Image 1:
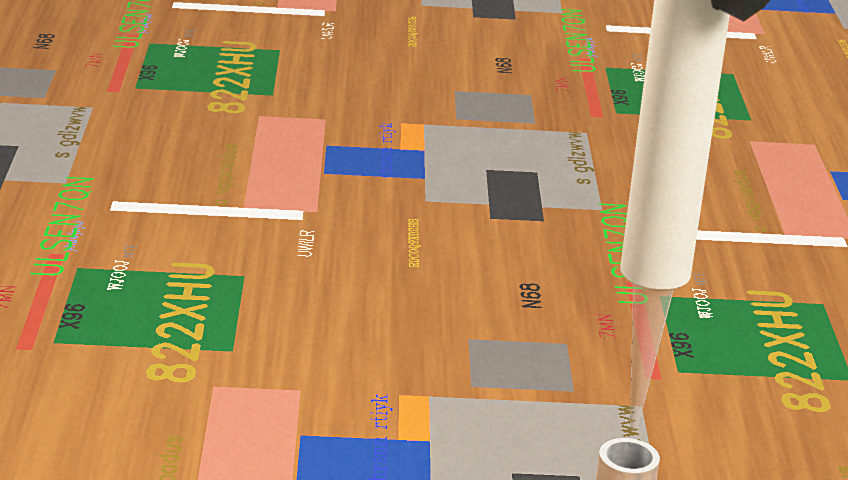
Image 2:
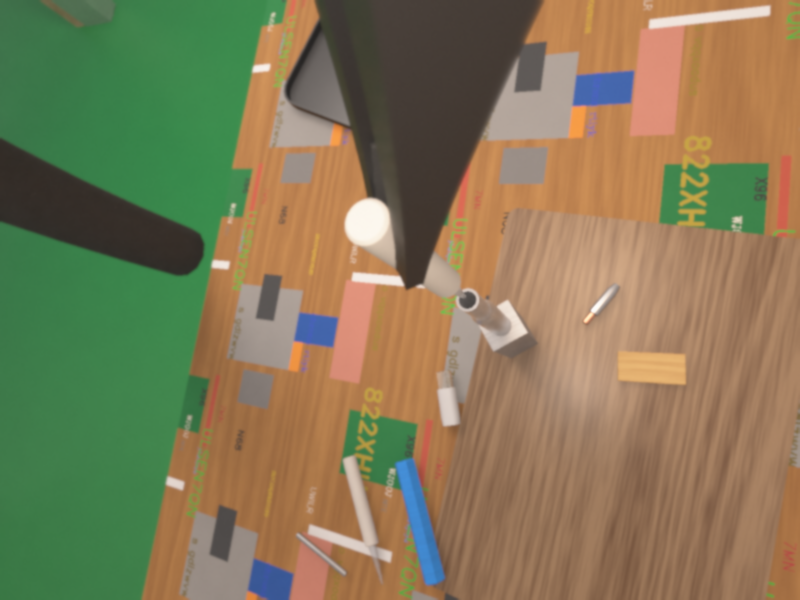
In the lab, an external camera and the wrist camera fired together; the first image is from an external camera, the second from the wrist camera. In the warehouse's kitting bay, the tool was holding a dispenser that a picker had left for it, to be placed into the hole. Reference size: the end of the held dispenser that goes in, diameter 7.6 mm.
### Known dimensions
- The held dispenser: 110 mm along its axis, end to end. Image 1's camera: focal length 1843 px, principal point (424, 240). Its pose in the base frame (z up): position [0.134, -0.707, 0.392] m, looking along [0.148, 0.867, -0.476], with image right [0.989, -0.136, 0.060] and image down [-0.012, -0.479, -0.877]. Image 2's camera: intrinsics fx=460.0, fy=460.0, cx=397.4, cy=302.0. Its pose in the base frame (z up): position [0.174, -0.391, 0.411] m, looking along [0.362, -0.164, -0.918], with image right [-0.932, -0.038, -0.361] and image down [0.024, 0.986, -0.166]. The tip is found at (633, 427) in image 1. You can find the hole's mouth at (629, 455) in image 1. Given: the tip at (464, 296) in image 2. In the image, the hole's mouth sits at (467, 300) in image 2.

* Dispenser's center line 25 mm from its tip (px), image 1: (649, 311)
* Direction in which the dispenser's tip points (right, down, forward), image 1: [-0.06, 0.88, 0.47]
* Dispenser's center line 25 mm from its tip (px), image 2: (450, 286)
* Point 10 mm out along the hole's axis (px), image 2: (462, 296)
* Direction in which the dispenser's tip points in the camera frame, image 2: [0.36, 0.16, 0.92]
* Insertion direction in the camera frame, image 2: [0.36, 0.17, 0.92]
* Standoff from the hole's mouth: 6.7 mm
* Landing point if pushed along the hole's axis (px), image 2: (467, 299)
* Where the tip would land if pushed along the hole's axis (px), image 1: (629, 456)
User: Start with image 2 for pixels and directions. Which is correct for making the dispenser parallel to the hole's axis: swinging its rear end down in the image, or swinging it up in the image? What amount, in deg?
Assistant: 0 deg
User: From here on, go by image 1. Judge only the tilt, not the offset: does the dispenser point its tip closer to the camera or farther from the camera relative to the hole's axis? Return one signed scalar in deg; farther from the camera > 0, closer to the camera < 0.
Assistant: 0
